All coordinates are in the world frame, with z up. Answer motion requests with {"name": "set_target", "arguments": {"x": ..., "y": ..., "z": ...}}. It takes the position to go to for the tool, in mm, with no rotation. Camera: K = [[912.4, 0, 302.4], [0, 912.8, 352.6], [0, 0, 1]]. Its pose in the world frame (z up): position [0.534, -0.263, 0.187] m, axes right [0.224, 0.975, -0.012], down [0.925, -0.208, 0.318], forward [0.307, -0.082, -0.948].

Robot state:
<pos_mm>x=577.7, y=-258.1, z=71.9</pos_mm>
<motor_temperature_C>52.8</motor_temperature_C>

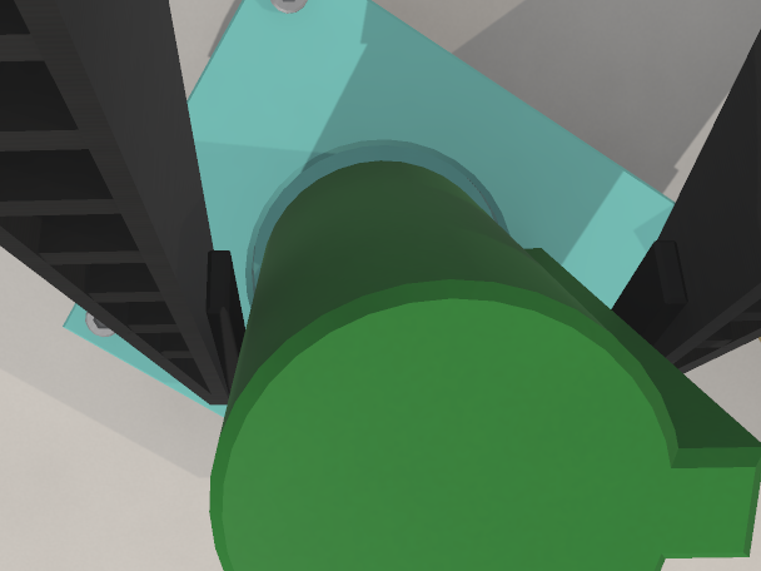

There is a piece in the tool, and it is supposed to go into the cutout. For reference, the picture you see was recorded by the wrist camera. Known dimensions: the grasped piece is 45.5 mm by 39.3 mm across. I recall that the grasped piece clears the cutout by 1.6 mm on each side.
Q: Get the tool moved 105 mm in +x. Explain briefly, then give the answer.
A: Now at x=577.7, y=-258.1, z=71.9
Move by x=105.0, y=0.0, z=0.0
x: 577.7 + 105.0 = 682.7
y: -258.1 + 0.0 = -258.1
z: 71.9 + 0.0 = 71.9
Final answer: {"name": "set_target", "arguments": {"x": 682.7, "y": -258.1, "z": 71.9}}
